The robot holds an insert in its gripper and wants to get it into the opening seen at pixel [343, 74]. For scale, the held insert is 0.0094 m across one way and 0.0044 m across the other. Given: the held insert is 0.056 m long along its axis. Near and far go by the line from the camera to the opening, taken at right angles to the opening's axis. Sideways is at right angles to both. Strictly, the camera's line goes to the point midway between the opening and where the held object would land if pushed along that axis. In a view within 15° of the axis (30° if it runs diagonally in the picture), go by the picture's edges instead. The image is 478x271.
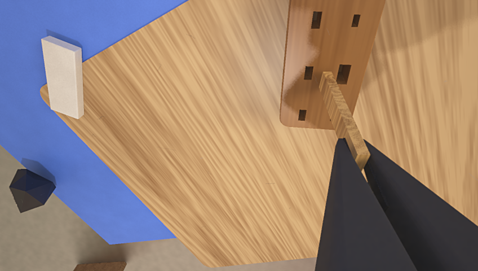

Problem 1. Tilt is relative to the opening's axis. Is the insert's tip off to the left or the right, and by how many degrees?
The left, 3°
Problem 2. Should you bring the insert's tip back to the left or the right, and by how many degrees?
The right, 3°
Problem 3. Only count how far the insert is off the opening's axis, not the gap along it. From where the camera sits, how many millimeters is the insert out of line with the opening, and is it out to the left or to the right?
8.9 mm, to the left
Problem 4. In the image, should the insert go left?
No
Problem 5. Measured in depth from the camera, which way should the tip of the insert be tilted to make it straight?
Away from the camera
